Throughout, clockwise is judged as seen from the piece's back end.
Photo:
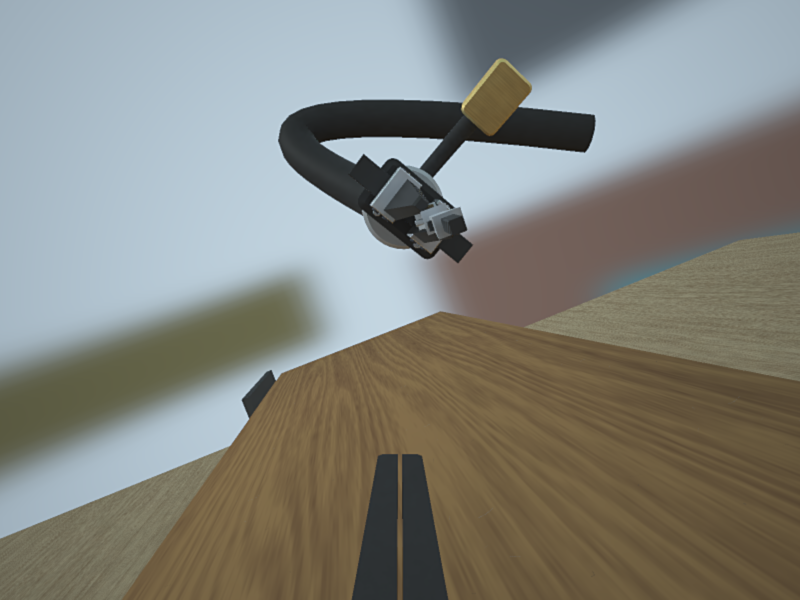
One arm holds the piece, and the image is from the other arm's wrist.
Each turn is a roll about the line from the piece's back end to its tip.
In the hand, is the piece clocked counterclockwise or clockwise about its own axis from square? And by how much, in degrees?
32° counterclockwise
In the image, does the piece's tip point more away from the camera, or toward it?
toward
